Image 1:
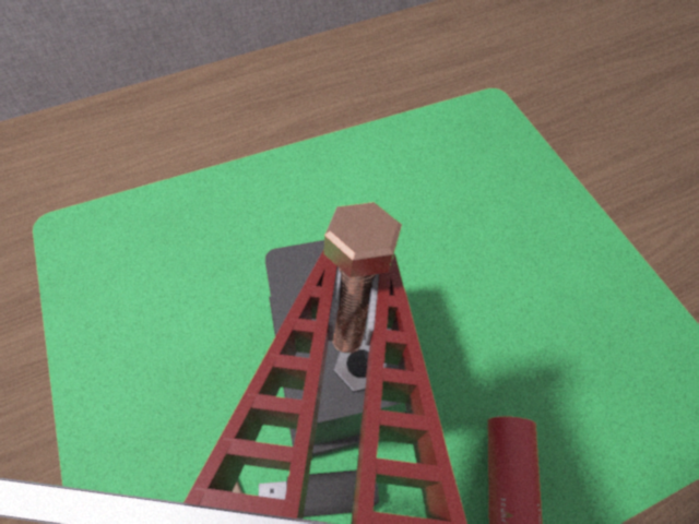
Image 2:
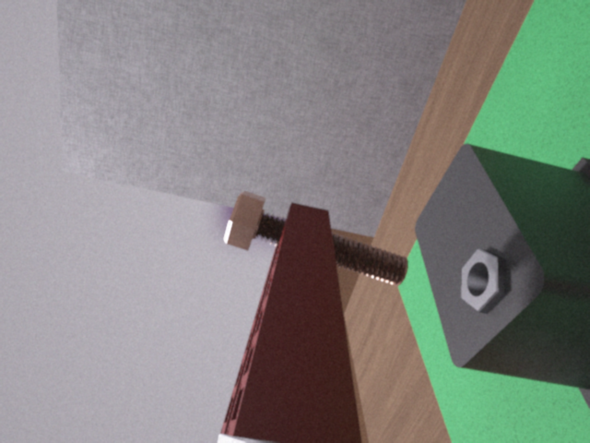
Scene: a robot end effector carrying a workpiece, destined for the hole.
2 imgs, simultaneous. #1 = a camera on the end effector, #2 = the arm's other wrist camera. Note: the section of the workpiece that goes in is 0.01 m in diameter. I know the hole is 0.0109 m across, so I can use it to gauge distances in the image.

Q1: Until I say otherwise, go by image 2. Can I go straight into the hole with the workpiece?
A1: No. Tilt the workpiece's tail end 7° toward the bottom of the picture and 2° nearer to the camera, pivoting on its leading end. Move the workpiece 2.4 mm toward the top of the picture and 5.4 mm nearer to the camera. Then guide it straight in.

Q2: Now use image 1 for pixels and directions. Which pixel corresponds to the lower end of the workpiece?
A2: (347, 339)

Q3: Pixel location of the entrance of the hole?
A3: (361, 363)

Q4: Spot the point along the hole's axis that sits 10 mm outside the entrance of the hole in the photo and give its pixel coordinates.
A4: (363, 354)

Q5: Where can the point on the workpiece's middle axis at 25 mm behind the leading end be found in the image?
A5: (353, 298)

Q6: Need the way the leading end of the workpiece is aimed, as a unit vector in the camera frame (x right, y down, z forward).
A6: [-0.07, 0.59, 0.81]

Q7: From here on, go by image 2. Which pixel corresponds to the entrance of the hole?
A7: (477, 279)

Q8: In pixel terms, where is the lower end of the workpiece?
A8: (401, 271)

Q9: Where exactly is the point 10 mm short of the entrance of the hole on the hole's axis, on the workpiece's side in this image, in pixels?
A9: (447, 273)

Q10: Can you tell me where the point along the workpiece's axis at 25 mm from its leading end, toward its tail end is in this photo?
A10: (327, 247)

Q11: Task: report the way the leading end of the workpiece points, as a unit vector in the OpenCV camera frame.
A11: [0.94, 0.32, 0.08]

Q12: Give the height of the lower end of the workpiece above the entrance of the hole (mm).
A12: 22.3

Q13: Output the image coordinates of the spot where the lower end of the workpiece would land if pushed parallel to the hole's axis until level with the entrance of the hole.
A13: (466, 284)

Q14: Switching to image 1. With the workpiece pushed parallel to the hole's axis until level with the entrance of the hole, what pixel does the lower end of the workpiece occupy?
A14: (345, 360)
